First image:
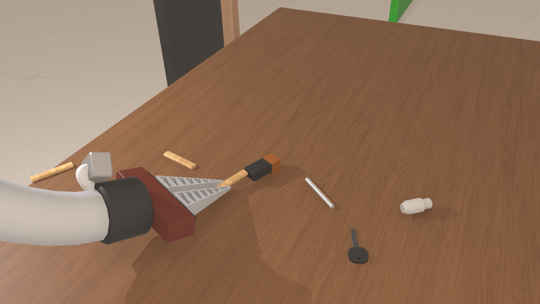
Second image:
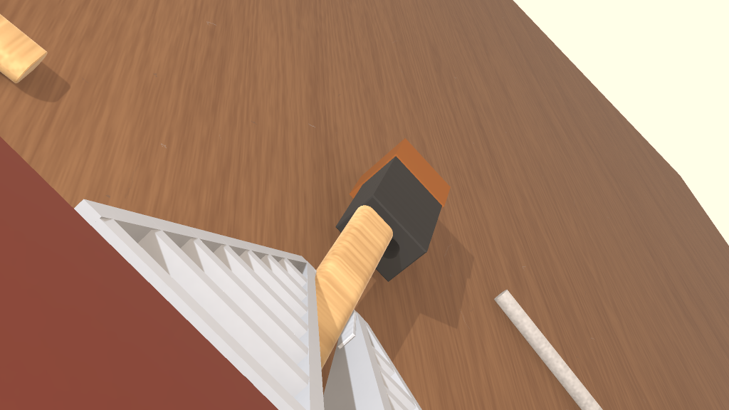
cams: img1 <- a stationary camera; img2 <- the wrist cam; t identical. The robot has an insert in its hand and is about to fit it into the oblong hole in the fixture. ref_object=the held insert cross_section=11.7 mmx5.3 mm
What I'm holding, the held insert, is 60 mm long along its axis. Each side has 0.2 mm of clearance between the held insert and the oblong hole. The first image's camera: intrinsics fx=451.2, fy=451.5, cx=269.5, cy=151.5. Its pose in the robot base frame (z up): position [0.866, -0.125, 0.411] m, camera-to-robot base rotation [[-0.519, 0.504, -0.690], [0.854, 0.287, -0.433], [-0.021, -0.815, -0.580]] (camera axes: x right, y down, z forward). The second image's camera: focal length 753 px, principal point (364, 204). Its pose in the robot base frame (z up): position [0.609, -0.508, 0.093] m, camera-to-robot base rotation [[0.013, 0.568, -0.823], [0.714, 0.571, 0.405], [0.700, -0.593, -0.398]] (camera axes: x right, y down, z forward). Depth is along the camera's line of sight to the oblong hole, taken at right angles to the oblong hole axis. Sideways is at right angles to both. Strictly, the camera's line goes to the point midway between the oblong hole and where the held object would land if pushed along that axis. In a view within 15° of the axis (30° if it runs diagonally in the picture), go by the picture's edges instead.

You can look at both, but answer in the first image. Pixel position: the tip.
(245, 171)
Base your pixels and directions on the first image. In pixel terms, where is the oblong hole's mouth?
(249, 174)
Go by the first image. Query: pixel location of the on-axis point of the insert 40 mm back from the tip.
(223, 185)
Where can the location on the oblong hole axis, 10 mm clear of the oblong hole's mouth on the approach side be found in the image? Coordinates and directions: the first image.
(243, 177)
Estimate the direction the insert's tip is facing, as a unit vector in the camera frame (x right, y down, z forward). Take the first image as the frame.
[0.75, -0.46, 0.47]
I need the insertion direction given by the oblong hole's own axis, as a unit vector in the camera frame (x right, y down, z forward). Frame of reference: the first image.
[0.76, -0.39, 0.52]
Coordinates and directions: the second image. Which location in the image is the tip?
(374, 223)
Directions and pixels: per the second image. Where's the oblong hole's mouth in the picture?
(380, 239)
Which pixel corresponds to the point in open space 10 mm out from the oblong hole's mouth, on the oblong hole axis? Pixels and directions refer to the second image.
(372, 256)
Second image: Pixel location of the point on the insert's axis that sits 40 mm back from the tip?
(324, 306)
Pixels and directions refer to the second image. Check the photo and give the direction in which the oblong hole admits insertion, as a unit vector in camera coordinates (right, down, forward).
[0.21, -0.36, 0.91]
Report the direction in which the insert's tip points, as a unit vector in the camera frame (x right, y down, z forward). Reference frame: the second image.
[0.27, -0.41, 0.87]
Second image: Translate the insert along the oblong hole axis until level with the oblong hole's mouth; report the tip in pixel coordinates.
(376, 219)
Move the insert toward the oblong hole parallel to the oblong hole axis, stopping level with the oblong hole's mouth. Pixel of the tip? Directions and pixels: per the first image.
(246, 171)
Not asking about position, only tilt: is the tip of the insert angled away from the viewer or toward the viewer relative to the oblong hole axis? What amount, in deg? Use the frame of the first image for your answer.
toward, 3.5 degrees
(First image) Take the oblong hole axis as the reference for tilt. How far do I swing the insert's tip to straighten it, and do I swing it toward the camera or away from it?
3.5°, away from the camera
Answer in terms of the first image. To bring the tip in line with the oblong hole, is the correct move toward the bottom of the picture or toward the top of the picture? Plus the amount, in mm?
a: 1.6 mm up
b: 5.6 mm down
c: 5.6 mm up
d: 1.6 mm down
b
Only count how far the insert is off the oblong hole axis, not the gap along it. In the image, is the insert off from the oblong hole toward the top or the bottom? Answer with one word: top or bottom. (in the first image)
top
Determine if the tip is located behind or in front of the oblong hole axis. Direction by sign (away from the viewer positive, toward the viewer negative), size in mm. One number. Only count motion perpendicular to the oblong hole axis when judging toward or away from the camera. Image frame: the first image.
+1.3
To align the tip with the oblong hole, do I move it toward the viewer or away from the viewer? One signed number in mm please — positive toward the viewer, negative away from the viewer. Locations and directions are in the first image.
+1.3
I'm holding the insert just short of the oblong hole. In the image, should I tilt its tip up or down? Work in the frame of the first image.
Down
